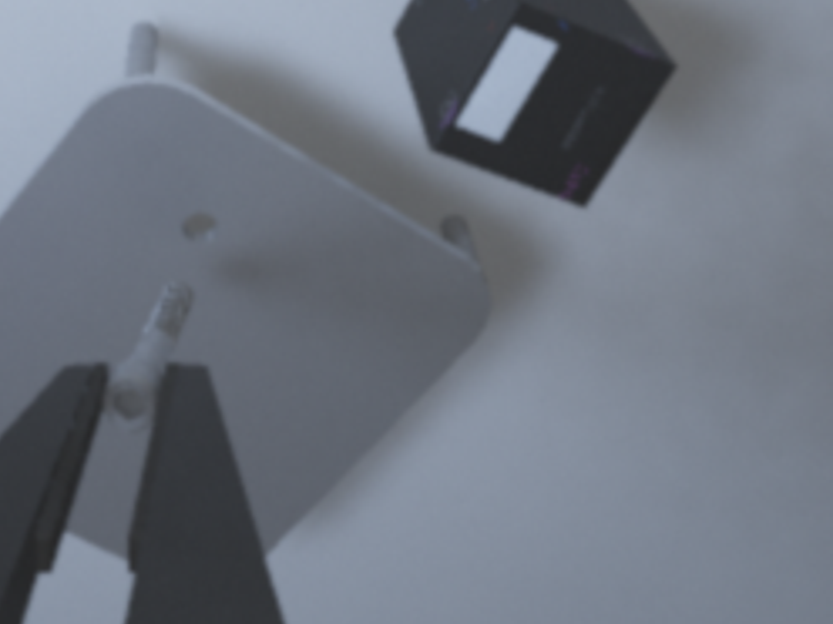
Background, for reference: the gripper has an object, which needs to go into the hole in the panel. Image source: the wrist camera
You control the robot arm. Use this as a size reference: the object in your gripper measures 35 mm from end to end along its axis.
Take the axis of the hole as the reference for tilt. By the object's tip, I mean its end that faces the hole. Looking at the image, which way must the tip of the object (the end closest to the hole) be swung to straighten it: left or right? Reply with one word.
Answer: left
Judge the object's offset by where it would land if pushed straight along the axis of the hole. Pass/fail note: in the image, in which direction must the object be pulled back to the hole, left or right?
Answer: Right
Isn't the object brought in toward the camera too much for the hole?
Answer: No
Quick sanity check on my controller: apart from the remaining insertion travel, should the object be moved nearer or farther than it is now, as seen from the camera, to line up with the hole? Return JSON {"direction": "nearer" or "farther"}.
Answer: {"direction": "nearer"}
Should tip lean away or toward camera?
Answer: toward
